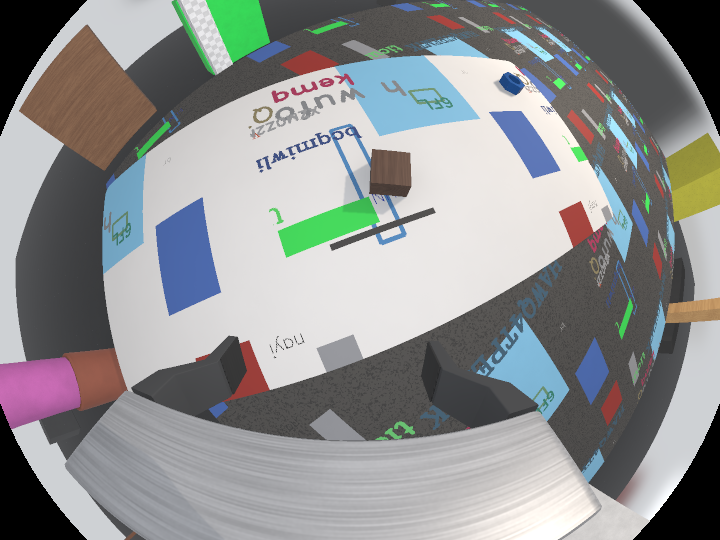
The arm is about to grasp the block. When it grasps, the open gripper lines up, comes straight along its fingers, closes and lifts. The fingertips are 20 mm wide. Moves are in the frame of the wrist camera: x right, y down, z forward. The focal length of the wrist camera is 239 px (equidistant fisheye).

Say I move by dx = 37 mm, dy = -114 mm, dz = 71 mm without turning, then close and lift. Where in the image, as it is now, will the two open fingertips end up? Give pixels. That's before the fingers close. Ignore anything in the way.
(338, 168) and (444, 174)

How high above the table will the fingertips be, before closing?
26 mm

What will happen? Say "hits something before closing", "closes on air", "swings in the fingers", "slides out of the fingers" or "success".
closes on air
